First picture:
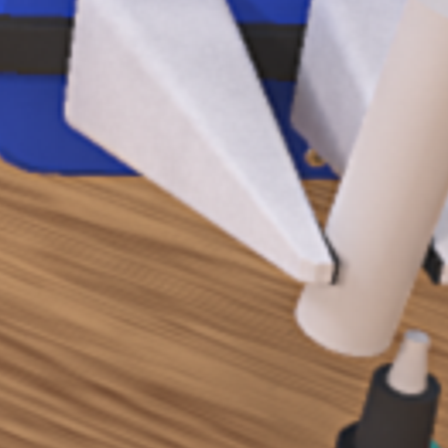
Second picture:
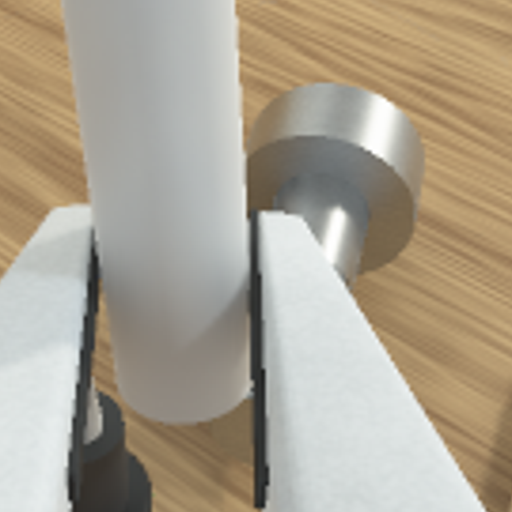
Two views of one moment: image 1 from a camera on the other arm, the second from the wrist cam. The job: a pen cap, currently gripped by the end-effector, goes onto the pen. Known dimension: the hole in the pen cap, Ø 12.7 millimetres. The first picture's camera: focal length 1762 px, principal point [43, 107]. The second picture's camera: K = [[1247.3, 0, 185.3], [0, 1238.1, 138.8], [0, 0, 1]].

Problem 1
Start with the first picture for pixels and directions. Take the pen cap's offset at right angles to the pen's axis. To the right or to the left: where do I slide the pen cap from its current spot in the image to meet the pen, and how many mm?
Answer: To the right, 11 mm

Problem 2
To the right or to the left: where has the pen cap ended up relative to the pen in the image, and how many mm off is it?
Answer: To the left, 11 mm
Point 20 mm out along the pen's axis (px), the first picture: [442, 225]
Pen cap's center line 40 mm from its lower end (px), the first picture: [425, 104]
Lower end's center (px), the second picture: [186, 373]
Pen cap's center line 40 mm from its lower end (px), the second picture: [153, 53]

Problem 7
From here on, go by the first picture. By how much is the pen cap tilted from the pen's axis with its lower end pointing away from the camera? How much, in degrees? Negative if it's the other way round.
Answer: +1

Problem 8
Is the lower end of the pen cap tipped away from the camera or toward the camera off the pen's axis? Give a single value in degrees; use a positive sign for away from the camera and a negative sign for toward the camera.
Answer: +1
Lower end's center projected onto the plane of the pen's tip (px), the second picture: [185, 382]
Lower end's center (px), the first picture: [343, 326]
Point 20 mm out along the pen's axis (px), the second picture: [69, 240]
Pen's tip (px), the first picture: [417, 336]
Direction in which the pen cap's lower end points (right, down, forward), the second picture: [0.07, 0.82, 0.57]
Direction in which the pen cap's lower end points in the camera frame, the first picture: [-0.21, 0.85, 0.48]

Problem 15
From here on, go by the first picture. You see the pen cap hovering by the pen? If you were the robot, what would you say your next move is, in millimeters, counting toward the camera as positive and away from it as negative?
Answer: -4 mm

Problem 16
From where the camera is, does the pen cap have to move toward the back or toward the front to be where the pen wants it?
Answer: back
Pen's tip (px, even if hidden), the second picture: [74, 374]
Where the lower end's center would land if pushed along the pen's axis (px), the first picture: [341, 334]

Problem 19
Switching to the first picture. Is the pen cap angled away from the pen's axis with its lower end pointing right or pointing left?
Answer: Left

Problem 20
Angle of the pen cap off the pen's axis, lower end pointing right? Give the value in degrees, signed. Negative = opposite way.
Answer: -7

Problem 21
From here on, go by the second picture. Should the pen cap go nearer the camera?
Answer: No

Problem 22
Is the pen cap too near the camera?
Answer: Yes

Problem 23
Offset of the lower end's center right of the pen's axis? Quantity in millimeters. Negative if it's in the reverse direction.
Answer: +12
